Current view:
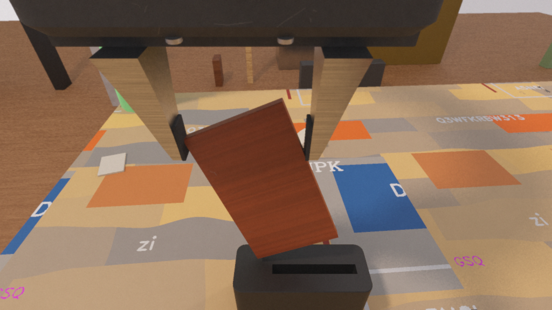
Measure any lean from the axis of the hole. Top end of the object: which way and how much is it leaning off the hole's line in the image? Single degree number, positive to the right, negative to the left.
-24°

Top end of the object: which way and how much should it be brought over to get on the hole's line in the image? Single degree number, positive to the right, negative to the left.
24°

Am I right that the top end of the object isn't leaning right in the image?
Yes

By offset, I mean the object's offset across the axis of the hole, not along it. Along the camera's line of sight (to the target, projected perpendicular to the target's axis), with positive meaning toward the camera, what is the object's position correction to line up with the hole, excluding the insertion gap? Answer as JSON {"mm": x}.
{"mm": 5.3}

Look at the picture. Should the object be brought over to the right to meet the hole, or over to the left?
right

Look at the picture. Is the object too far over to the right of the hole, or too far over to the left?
left

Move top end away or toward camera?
toward

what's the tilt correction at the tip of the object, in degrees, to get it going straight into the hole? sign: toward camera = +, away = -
-4°

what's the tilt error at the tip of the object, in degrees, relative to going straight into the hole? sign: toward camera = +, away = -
+4°
